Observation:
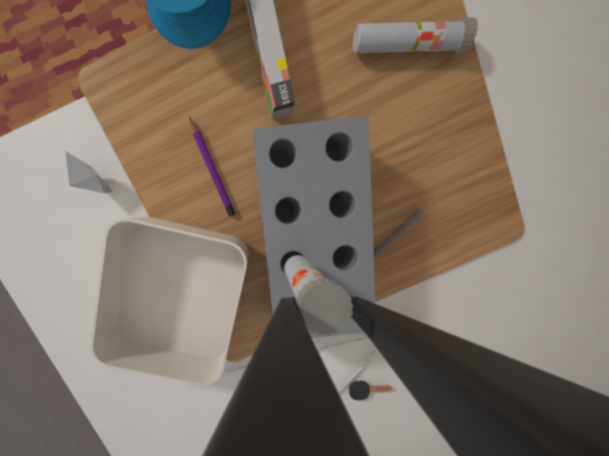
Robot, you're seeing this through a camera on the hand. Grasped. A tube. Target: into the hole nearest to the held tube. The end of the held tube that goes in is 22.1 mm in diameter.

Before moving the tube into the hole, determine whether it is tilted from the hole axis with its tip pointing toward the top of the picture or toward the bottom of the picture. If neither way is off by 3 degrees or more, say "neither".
neither
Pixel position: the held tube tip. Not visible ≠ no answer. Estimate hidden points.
(297, 268)
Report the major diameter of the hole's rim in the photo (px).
25 px
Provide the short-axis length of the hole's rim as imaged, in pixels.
24 px
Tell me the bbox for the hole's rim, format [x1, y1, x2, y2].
[280, 251, 305, 276]
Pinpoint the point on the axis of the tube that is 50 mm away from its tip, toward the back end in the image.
(306, 282)
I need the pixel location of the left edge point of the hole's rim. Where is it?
(280, 263)
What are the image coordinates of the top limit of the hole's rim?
(293, 251)
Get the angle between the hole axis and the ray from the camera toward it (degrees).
12 degrees
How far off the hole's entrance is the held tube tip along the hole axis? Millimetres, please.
Can't tell exactly from nearly end-on: about 4 to 32 mm. A look from the side would help.
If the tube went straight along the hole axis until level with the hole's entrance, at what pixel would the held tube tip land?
(295, 265)
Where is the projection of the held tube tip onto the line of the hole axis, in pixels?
(295, 266)
